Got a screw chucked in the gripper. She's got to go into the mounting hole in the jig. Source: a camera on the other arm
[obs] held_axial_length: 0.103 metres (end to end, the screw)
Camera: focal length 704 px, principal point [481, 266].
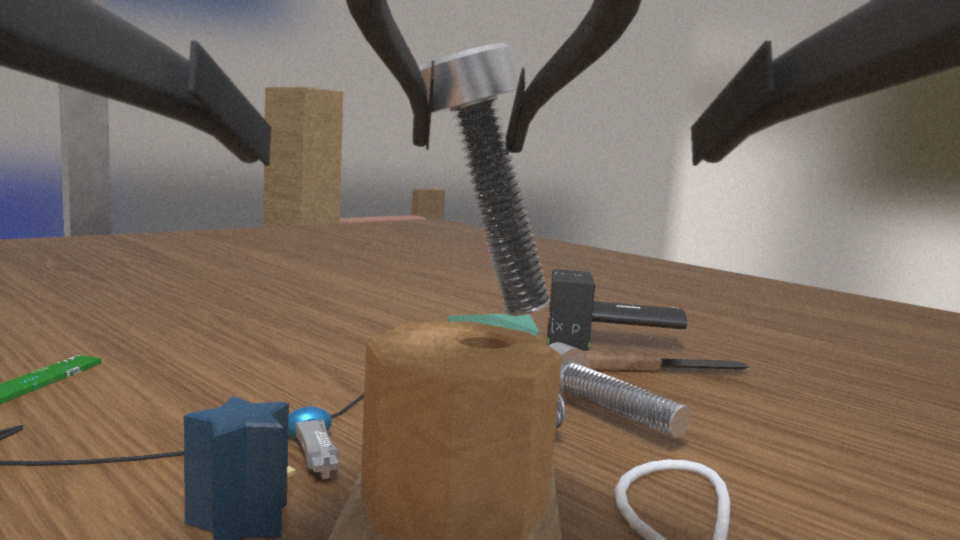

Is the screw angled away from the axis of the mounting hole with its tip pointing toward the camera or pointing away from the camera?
away
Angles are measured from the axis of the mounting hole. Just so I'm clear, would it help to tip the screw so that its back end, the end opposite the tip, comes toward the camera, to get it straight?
No
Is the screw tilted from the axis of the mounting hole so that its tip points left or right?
right
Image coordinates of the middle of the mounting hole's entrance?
[485, 339]
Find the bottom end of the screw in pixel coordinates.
[527, 307]
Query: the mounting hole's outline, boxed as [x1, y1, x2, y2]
[459, 332, 510, 347]
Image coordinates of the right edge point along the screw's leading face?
[549, 302]
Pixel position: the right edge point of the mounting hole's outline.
[510, 341]
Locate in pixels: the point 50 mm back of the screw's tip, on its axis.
[496, 190]
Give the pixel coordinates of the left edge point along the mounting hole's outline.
[459, 337]
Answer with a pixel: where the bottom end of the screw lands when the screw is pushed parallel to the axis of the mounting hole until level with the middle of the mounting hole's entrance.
[525, 342]
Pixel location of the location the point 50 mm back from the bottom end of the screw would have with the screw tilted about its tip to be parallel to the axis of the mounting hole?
[537, 185]
